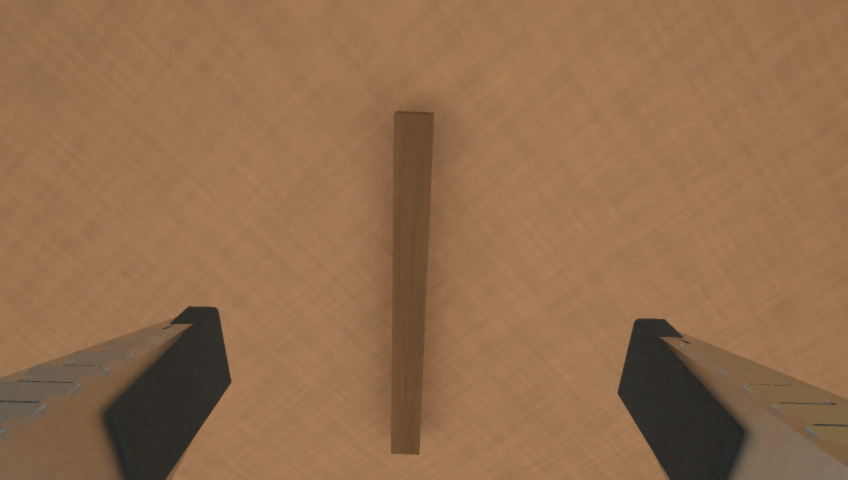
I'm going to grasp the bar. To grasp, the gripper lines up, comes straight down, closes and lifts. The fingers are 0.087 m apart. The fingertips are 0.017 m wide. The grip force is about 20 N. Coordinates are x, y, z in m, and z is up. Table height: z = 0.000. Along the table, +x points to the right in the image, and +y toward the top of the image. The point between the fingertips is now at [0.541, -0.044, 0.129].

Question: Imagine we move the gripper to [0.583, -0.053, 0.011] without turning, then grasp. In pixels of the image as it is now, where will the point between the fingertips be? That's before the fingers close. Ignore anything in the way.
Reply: [511, 221]

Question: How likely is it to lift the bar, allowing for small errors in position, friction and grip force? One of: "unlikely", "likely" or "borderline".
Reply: unlikely

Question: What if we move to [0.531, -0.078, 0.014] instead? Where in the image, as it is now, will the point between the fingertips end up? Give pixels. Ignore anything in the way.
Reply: [408, 269]

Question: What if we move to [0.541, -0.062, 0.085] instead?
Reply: [426, 316]

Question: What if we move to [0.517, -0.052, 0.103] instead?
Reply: [340, 318]

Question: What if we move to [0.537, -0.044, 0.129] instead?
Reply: [403, 351]

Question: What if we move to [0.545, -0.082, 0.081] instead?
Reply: [436, 357]

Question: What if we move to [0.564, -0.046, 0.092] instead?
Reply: [502, 285]
